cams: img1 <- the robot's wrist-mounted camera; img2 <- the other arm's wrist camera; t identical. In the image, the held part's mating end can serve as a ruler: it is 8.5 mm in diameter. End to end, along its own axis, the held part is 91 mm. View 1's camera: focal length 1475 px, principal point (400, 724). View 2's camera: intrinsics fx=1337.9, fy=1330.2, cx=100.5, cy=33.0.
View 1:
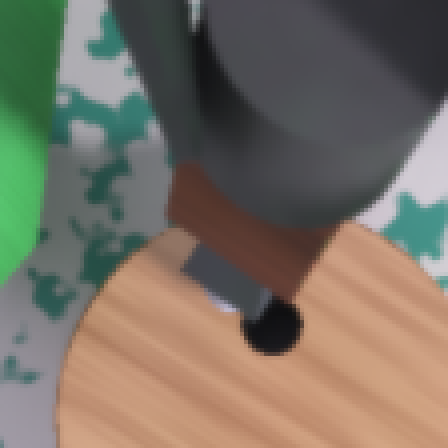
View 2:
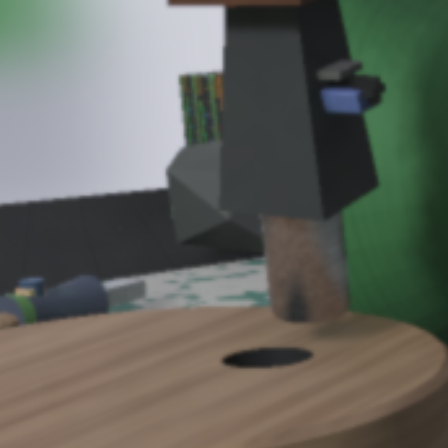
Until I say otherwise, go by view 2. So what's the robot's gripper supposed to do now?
Swing the held part's tail end 11.2 degrees away from the viewer, pivoting on its tip. Move the held part 5 mm to the left and 6 mm toward the viewer. Then push it straight in.
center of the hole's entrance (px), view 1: (271, 324)
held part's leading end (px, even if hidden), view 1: (231, 284)
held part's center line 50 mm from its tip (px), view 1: (277, 168)
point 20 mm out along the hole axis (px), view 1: (262, 288)
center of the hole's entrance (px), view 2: (267, 357)
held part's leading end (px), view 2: (310, 308)
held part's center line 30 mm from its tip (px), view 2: (283, 31)
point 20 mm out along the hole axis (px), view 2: (247, 161)
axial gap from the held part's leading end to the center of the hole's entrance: 4 mm
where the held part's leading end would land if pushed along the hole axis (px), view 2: (314, 342)
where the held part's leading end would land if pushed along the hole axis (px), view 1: (233, 290)

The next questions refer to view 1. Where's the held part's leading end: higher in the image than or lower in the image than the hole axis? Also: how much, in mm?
higher, 5 mm

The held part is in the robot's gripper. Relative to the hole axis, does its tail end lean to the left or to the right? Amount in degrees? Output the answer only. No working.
right, 11.2 degrees

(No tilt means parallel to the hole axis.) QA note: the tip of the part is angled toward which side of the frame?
Left
